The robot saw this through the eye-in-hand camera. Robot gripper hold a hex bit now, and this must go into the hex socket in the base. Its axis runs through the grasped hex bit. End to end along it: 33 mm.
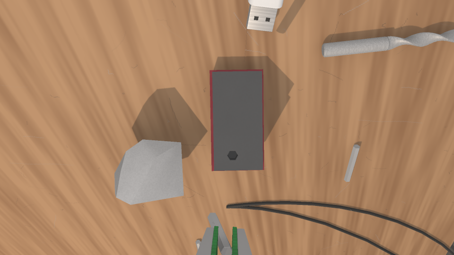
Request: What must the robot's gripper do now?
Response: Tilt the hex bit's rear end 10° to the left and 2° toward the top of the picture, pivoting on its leading end. Roll it 3° anticlockwise, as seen from its rear end. Shift the hex bit 10 mm to the right and 23 mm toward the top of the picture. Then push it straight in.
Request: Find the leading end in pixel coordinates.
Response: (212,216)
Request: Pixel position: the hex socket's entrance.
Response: (232,155)
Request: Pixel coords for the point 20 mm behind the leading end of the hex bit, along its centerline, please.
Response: (220,236)
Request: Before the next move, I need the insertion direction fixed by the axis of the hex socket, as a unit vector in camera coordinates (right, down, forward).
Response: [-0.02, -0.07, 1.00]
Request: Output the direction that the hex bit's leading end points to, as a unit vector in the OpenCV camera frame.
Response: [-0.19, -0.11, 0.98]
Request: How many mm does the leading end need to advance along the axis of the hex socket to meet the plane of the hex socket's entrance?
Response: Unclear from nearly end-on: about 22 to 40 mm. A side view would help.
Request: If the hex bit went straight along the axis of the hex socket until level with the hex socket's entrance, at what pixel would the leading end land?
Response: (213,198)
